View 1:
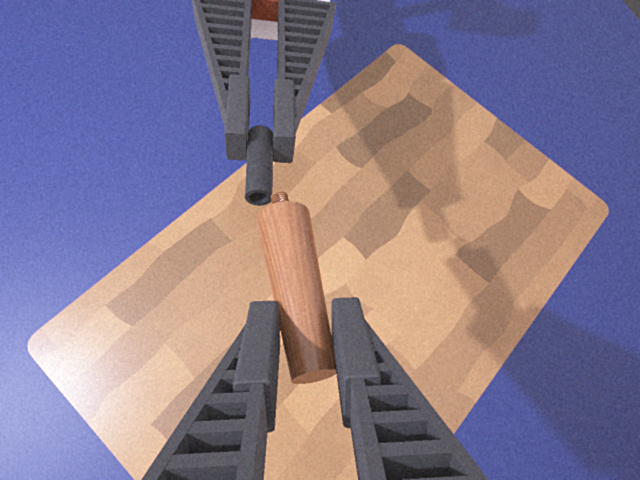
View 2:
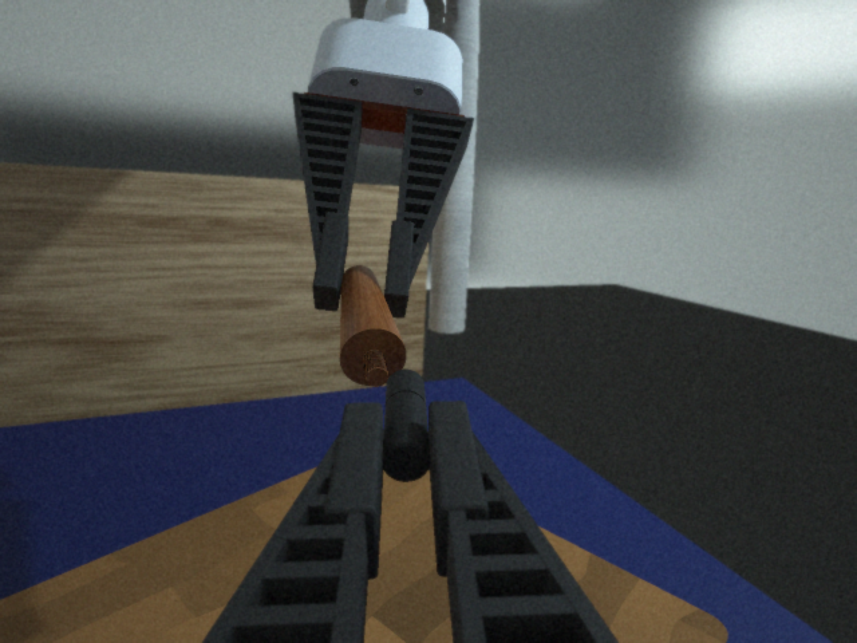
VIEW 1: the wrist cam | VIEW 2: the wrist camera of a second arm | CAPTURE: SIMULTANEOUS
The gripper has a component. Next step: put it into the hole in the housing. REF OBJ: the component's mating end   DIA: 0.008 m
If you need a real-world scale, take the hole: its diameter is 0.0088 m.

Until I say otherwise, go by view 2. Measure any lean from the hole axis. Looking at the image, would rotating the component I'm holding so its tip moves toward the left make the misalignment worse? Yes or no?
No

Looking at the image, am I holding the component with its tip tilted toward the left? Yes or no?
No

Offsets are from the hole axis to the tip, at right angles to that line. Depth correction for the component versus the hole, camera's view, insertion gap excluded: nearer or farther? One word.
farther

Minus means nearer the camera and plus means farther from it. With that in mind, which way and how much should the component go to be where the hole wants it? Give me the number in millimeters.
+2.5 mm

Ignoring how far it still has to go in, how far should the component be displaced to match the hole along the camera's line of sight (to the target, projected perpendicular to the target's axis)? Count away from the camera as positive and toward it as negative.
+2.5 mm

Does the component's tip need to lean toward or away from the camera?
It needs to lean toward the camera.

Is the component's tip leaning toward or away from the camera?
It's leaning away from the camera.

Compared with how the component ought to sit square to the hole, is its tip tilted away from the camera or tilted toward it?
Away from the camera

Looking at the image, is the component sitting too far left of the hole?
Yes
